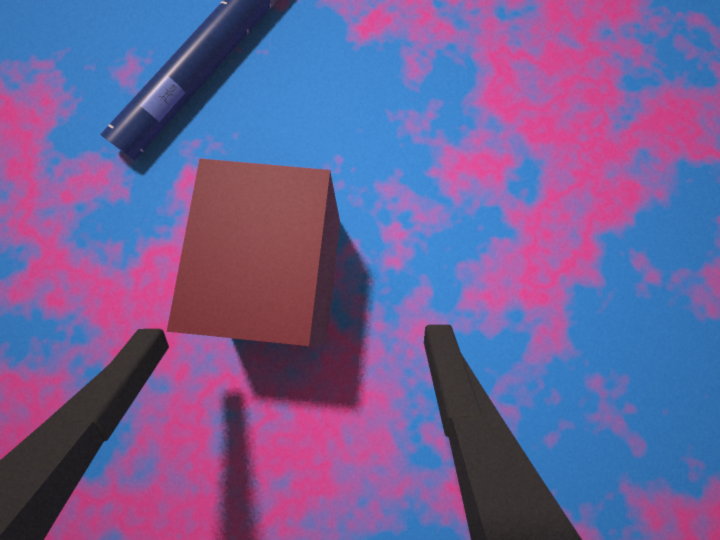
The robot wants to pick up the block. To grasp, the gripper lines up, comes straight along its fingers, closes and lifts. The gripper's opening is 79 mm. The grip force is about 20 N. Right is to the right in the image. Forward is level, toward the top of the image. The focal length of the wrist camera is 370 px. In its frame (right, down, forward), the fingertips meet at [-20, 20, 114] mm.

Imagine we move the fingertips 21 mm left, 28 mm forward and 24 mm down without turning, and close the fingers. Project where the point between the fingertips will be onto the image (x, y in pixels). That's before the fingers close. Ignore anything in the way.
[254, 262]

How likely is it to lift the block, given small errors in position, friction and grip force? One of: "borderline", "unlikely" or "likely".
likely

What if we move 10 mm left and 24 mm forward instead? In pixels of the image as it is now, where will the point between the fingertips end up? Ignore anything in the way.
[265, 260]
